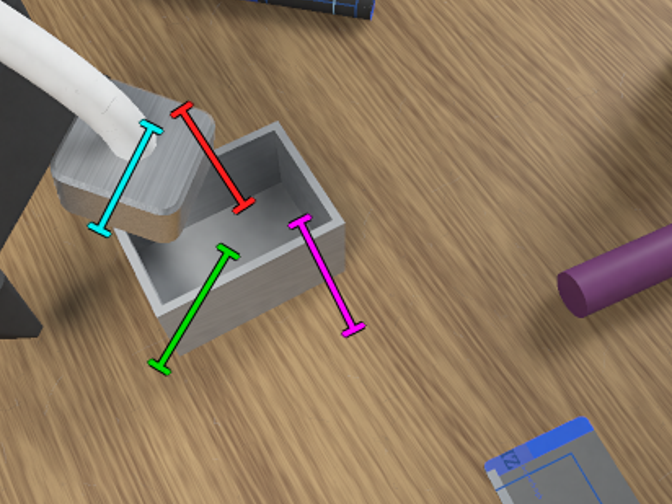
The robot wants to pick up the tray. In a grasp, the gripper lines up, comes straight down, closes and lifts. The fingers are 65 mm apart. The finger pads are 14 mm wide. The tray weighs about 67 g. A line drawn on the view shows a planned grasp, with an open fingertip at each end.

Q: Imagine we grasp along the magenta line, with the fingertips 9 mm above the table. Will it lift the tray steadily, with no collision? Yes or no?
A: No
